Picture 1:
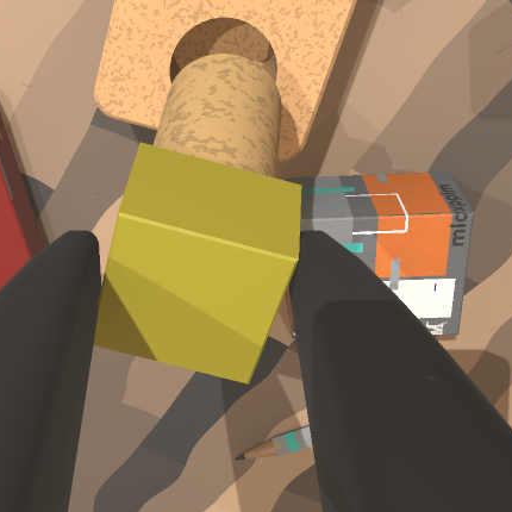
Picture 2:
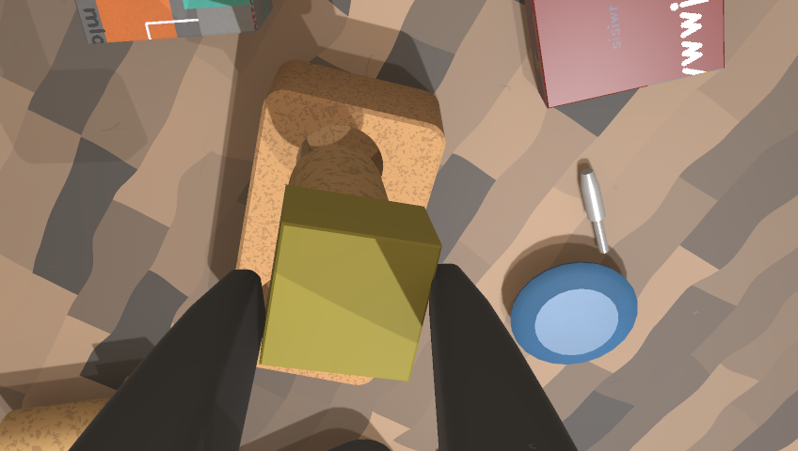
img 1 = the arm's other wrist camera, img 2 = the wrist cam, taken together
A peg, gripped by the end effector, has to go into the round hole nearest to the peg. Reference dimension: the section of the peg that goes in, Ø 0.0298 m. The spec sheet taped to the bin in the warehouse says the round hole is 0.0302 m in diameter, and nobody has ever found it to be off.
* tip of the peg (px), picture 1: (224, 107)
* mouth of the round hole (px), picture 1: (223, 72)
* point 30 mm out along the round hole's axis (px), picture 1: (226, 107)
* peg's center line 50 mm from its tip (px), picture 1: (204, 216)
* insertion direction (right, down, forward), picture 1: [0.00, -0.50, 0.87]
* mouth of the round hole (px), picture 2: (339, 165)
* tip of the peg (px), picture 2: (335, 190)
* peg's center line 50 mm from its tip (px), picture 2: (342, 251)
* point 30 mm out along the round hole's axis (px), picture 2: (333, 206)
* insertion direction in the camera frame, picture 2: [-0.01, -0.50, 0.87]
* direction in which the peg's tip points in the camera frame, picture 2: [-0.12, -0.36, 0.93]
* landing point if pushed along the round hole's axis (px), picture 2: (340, 159)
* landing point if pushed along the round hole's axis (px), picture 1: (221, 80)
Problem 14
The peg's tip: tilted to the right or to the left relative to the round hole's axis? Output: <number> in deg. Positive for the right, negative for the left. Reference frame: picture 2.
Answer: -5
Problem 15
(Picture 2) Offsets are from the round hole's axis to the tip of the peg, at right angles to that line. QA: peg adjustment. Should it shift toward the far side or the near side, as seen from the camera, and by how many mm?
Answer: Far side, 2.4 mm
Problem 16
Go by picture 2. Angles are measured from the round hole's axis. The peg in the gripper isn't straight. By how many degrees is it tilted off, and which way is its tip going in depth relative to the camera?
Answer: 10°, tip away from the camera
